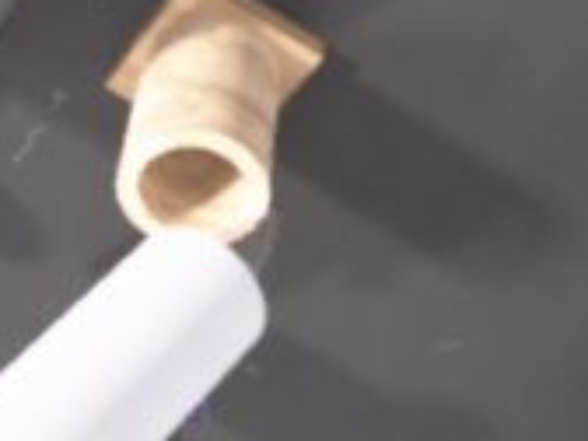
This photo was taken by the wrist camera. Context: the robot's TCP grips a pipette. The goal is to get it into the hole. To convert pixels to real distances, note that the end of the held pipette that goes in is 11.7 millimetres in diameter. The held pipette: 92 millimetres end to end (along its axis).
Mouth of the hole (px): [191, 190]
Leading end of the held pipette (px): [273, 217]
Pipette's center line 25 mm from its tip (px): [175, 315]
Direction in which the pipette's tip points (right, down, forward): [0.62, -0.50, 0.60]
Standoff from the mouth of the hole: 15.6 mm
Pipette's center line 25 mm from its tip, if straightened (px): [261, 343]
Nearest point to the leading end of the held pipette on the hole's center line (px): [181, 257]
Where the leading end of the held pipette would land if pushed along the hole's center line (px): [279, 150]
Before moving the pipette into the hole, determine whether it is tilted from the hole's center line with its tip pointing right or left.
Right
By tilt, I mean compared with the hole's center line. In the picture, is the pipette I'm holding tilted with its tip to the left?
No
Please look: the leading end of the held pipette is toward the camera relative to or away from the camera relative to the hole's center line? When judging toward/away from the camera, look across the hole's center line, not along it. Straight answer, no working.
Toward
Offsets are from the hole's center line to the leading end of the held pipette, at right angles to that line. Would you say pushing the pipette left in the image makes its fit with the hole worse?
No
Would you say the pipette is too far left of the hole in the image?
No
